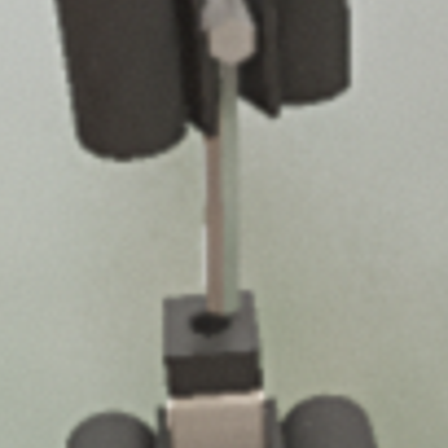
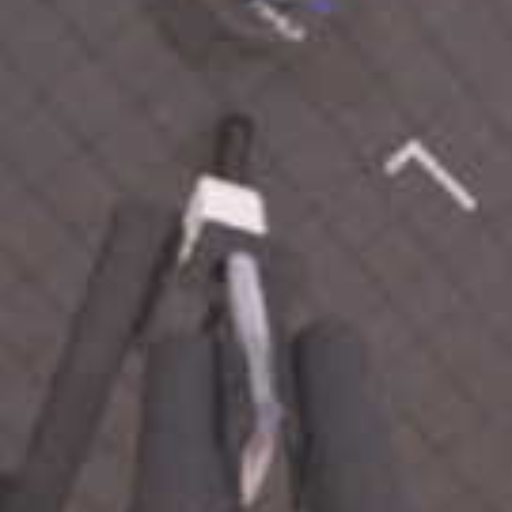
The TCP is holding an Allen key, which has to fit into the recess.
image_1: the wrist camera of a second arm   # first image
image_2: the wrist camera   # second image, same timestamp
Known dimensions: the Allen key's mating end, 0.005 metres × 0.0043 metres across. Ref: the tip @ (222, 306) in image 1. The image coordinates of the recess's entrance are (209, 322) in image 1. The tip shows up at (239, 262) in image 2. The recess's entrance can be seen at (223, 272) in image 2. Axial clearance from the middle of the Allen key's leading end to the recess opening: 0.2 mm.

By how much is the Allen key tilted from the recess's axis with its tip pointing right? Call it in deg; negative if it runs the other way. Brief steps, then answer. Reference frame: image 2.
Tip at (239, 262)
30 mm back along its center line: (257, 364)
If it were straight, that would be at (249, 362)
The difference has a component of 7.7 px right
At about 6.32 px/mm, that's 7.7 / 6.32 = 1.2 mm
Its back end leans asin(1.2 / 30) = 2° that way, so its tip points left
Answer: -2

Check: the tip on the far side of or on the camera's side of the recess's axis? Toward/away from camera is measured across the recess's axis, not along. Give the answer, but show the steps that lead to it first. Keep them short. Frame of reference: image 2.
Image 2: tip at (239, 262), recess at (223, 272)
Image 1: tip at (222, 306), recess at (209, 322)
Let g be the gap along the axis, d the offset away from image 2's camera, and s the offset to the right in image 2
s ≈ 3.1 mm
In image 2 it looks -1.6 mm out along the axis: 0.54 g + 0.84 d - 0.01 s = -1.6
In image 1 it looks 2.0 mm out along the axis: 0.82 g - 0.52 d + 0.25 s = 2.0
Solving: g = 0.2 mm, d = -2.0 mm
Answer: Camera's side

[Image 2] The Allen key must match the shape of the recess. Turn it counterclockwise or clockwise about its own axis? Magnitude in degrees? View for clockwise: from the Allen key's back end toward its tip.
Can't tell exactly from this view: somewhere between 15 deg clockwise and 24 deg counterclockwise. I'd look again from closer, or from another side.

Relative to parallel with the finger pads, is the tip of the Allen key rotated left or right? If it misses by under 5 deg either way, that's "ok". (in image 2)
ok
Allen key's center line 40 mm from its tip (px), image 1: (217, 22)
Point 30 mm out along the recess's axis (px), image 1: (193, 115)
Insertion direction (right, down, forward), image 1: [0.07, 0.87, 0.49]
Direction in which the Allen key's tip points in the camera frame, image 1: [0.02, 0.87, 0.48]
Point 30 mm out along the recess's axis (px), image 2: (231, 373)
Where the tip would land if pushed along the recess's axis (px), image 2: (239, 261)
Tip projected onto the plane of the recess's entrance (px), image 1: (222, 307)

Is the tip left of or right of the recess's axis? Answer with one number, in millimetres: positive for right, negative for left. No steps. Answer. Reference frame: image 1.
1.9

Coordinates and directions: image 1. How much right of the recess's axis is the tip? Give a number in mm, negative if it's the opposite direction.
1.9
